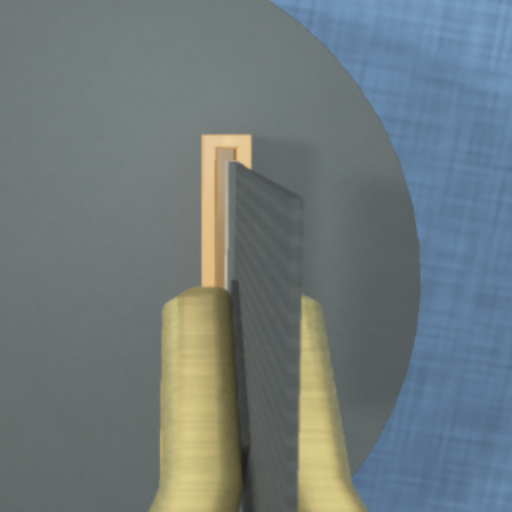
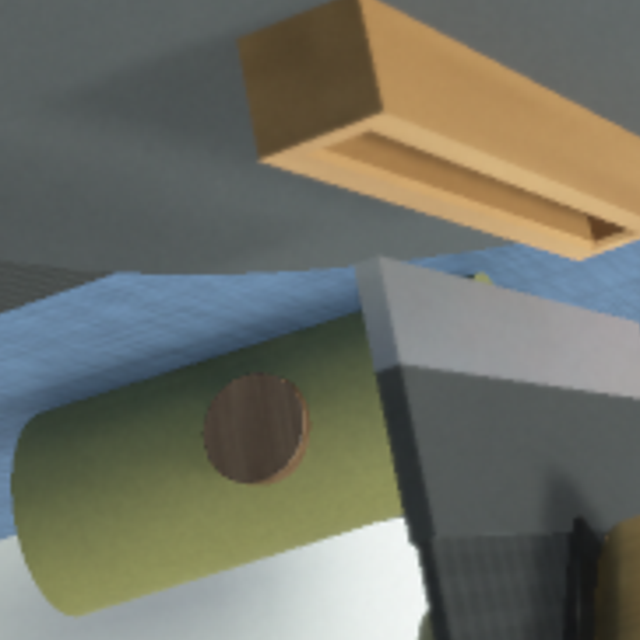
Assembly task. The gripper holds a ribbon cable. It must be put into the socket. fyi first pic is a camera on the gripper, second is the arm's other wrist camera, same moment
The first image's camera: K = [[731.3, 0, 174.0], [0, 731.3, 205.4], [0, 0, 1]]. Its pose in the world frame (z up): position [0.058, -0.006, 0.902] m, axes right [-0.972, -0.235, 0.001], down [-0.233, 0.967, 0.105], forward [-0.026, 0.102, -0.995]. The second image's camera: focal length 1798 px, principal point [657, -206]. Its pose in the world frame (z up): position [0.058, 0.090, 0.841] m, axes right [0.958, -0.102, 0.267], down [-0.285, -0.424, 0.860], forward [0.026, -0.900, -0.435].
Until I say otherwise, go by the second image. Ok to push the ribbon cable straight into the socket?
Yes. It's lined up and straight, so slide it straight in.
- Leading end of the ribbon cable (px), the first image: [229, 291]
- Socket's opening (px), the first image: [226, 279]
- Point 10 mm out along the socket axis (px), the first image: [233, 299]
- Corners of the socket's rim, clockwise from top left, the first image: [217, 149], [236, 149], [234, 404], [216, 404]
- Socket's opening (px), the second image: [499, 200]
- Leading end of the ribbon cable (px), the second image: [519, 298]
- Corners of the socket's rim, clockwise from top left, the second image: [316, 153], [366, 134], [632, 234], [595, 247]
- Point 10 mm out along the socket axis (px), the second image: [553, 422]
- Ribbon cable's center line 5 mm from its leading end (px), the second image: [546, 412]
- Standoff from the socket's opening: 4.6 mm
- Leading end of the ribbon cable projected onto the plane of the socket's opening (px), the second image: [495, 198]
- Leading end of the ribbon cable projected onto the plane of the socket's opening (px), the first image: [226, 283]
